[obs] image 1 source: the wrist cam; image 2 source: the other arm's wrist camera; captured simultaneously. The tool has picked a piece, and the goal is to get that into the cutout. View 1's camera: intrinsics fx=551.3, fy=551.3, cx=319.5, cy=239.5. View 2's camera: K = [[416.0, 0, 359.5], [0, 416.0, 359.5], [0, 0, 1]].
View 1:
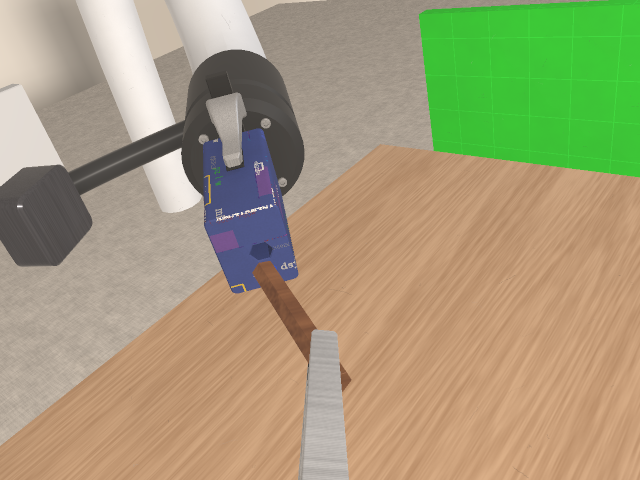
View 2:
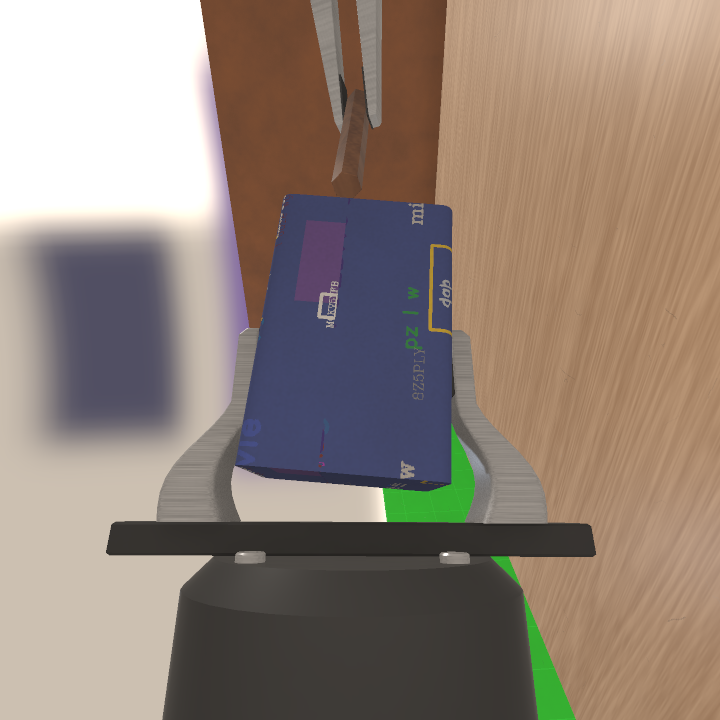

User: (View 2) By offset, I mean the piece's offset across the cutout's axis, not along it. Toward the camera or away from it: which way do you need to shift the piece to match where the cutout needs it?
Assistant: Toward
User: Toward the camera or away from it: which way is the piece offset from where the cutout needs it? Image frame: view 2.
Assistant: Away
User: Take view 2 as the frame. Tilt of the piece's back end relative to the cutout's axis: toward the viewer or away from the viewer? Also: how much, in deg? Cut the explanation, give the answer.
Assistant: away, 17°
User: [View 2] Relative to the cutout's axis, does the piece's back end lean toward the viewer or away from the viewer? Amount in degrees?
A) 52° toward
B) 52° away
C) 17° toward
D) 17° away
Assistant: D
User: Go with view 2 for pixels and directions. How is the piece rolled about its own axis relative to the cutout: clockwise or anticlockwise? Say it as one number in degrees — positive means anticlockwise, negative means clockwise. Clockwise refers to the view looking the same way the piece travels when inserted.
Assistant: -19
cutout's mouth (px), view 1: (261, 252)
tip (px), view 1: (263, 270)
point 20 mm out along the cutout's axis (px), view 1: (266, 286)
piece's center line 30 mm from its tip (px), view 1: (297, 321)
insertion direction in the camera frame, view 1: [-0.17, -0.62, 0.77]
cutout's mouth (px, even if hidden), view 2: (369, 243)
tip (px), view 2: (346, 186)
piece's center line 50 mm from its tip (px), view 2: (357, 111)
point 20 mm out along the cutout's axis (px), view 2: (374, 185)
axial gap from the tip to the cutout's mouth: 20.0 mm
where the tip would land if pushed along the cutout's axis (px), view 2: (339, 244)
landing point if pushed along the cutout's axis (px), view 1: (258, 236)
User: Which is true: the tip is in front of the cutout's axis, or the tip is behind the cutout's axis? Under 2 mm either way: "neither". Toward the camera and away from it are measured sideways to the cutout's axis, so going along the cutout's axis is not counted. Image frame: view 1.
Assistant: in front
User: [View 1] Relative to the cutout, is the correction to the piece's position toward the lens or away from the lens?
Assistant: Away from the lens
